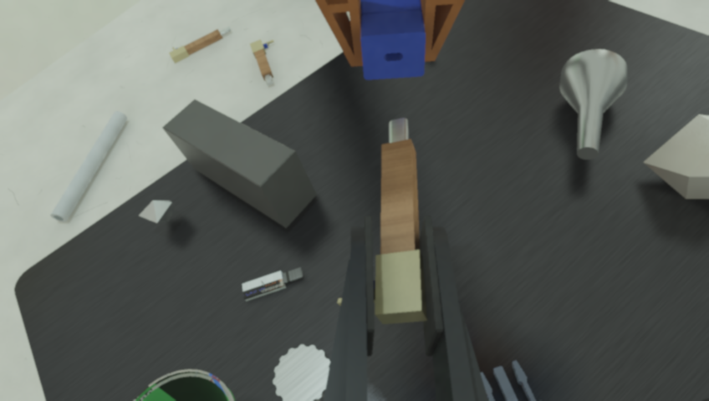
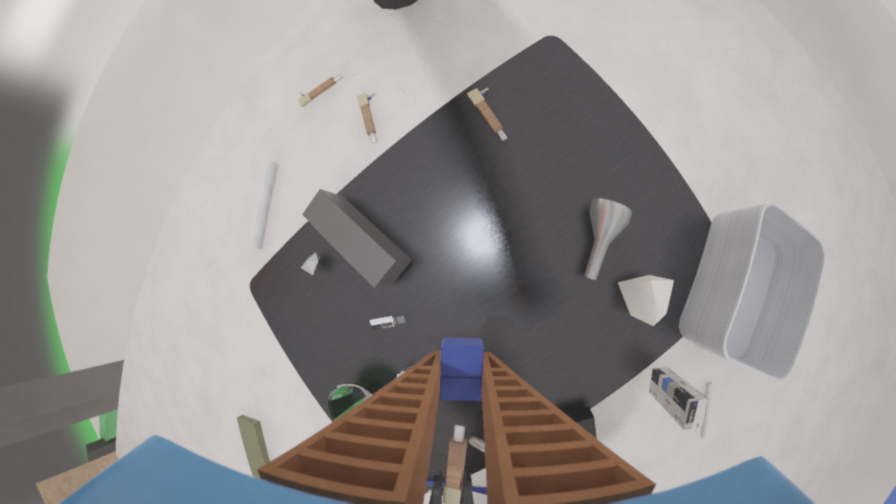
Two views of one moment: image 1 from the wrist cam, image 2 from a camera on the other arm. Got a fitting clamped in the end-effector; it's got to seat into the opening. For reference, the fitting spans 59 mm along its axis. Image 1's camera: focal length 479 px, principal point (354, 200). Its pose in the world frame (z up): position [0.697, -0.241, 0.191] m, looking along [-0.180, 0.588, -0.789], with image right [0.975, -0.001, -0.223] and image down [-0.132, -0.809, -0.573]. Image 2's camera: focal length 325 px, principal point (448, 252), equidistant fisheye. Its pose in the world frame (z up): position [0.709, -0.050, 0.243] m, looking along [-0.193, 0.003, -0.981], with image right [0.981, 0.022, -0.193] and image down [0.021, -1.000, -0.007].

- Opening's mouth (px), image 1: (393, 57)
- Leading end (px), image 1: (398, 121)
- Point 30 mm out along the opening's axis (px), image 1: (398, 125)
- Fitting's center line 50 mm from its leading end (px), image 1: (400, 278)
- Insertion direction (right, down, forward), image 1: [0.00, -0.80, 0.60]
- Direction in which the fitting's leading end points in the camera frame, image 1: [0.04, -0.82, 0.57]
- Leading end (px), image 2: (460, 424)
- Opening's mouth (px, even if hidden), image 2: (460, 393)
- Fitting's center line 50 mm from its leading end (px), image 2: (453, 491)
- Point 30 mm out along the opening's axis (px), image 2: (458, 444)
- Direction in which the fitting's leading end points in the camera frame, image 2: [0.06, -1.00, -0.02]
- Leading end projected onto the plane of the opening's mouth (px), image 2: (461, 388)
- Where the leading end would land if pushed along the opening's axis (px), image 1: (395, 74)
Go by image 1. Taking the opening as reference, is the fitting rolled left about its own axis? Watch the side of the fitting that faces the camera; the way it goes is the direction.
Yes
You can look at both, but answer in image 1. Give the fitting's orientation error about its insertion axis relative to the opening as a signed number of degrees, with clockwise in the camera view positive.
-14.4°
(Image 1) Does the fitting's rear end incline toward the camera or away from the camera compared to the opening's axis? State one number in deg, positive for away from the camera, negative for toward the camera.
2.0
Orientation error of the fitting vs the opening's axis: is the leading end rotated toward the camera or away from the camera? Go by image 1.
Toward
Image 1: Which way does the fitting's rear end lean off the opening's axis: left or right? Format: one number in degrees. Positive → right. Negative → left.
-2.5
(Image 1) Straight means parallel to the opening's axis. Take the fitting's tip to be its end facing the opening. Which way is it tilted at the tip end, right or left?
right
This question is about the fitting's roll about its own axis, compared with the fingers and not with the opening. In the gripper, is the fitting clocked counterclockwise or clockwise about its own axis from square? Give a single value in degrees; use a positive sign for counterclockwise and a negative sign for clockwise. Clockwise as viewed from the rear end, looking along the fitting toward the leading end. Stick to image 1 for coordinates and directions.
19.2
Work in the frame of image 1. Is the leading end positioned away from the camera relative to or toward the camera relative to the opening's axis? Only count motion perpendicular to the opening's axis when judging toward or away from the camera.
Away
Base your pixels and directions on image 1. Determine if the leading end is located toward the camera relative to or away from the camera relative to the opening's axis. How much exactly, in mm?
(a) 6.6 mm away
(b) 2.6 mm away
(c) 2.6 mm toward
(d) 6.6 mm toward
a
